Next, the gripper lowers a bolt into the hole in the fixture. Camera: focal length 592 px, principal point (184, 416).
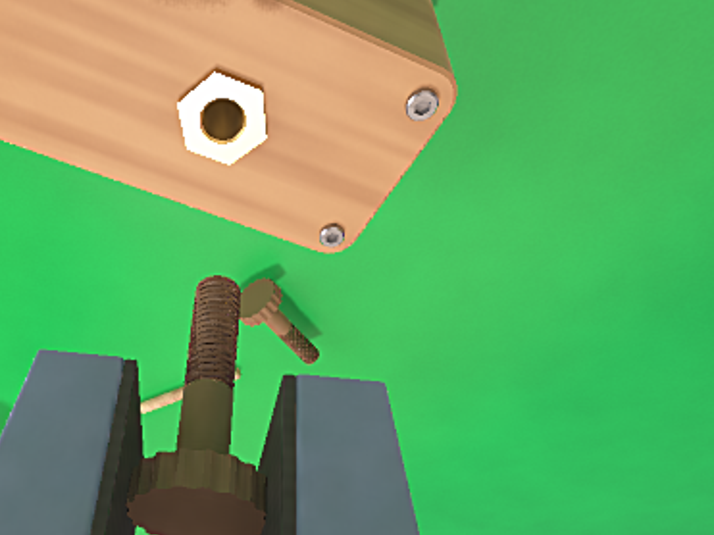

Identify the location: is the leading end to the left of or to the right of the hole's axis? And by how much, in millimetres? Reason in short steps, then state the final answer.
Leading end at (218, 291), hole at (222, 121)
Gap along the axis ≈ 41.4 mm
Pushed straight in, it lands at (235, 117)
Its miss has a component of 12.2 px to the right
Scale that way ≈ 5.91 px/mm
Offset = 12.2 / 5.91 = 2.1 mm
So: Right, 2.1 mm
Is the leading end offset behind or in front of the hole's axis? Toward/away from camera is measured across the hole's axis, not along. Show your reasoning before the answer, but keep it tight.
Leading end at (218, 291), hole at (222, 121)
Gap along the axis ≈ 41.4 mm
Pushed straight in, it lands at (235, 117)
Its miss has a component of 5.0 px toward the viewer
Scale that way ≈ 5.78 px/mm
Offset = 5.0 / 5.78 = 0.9 mm
So: In front
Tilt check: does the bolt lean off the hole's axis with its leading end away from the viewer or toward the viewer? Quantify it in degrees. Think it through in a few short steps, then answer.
If it were straight, the bolt would be seen about 44° from end-on
It's seen about 45° from end-on
Its rear end leans 45 - 44 = 1° away from the viewer, so its leading end points toward the viewer
So: Toward, 1°
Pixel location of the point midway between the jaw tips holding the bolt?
(203, 428)
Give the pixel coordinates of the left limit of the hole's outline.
(201, 119)
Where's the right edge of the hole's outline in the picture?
(243, 123)
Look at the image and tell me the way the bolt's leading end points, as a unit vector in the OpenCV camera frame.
[0.10, -0.83, 0.55]
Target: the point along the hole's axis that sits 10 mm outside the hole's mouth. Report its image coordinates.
(218, 155)
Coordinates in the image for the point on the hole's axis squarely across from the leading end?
(202, 294)
